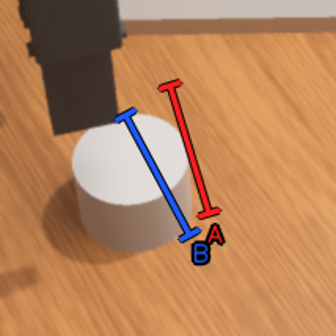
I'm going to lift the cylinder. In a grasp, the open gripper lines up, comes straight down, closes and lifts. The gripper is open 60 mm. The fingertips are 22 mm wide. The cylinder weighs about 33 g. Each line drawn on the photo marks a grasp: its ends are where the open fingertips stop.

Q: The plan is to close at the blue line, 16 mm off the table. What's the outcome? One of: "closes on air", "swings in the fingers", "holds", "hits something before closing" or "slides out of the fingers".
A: holds
